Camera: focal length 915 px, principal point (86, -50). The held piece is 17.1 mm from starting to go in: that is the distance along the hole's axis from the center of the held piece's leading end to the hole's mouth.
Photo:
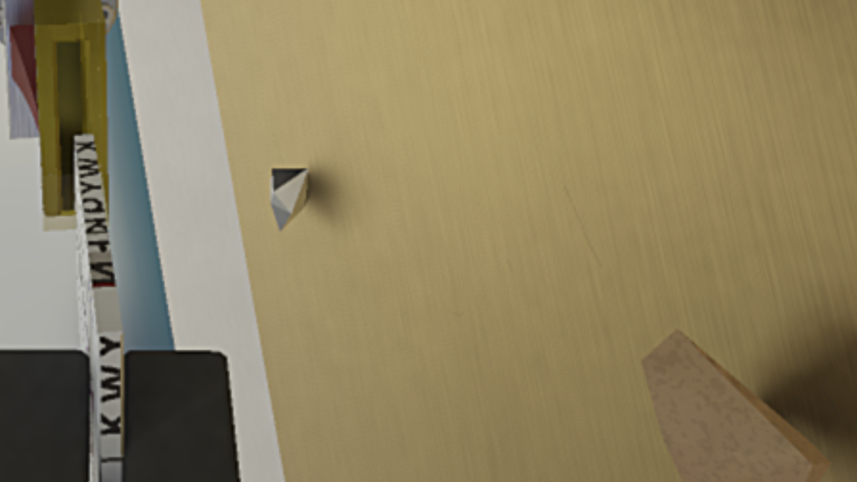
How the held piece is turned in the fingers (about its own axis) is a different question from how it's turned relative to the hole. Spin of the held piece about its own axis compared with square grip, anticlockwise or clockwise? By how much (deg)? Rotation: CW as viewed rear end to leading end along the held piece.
0°
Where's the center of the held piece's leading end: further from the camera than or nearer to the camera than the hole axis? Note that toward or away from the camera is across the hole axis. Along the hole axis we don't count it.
Further
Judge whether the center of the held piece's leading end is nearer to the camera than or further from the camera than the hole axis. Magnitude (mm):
2.7 mm further
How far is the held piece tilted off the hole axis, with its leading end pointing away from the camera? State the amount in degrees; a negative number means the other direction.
1
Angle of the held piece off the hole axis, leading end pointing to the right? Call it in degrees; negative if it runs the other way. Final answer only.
0
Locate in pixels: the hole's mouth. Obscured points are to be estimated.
(73, 131)
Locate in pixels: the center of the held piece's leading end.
(85, 225)
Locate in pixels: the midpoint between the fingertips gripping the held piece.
(105, 366)
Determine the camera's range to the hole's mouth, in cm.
12.5 cm
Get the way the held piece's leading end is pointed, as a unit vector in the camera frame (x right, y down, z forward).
[-0.07, -0.31, 0.95]
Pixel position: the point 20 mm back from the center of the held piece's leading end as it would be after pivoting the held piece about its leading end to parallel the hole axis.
(99, 350)
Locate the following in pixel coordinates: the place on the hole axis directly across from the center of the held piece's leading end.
(81, 205)
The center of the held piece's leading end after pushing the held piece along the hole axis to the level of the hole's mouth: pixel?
(76, 148)
